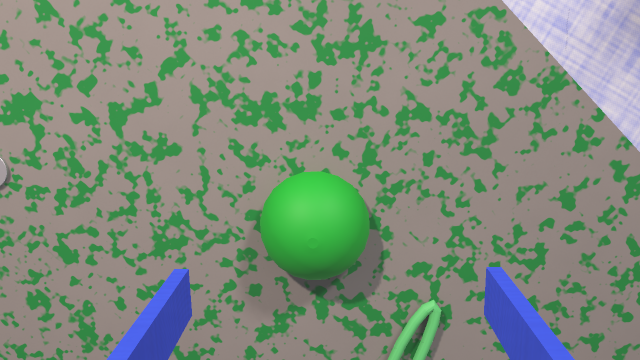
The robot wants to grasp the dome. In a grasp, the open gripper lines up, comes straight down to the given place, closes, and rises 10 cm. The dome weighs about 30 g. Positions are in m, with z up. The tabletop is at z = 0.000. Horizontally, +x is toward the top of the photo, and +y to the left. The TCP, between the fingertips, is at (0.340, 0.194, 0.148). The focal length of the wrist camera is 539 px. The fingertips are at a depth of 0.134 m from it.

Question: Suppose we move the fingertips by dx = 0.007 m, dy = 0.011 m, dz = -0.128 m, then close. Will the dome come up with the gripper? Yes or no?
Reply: No

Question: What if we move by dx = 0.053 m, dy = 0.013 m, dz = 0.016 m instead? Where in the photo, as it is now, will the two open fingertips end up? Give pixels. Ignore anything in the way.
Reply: (94, 77) and (459, 70)

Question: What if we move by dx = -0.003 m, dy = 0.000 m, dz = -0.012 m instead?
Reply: (203, 282) and (470, 281)

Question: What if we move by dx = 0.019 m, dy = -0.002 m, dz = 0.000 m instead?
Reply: (194, 218) and (497, 215)

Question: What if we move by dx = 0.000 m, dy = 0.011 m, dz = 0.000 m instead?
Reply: (148, 290) and (439, 288)

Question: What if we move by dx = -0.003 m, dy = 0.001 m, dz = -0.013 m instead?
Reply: (199, 281) and (465, 279)

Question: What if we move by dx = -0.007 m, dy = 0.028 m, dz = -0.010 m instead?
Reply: (99, 298) and (367, 297)
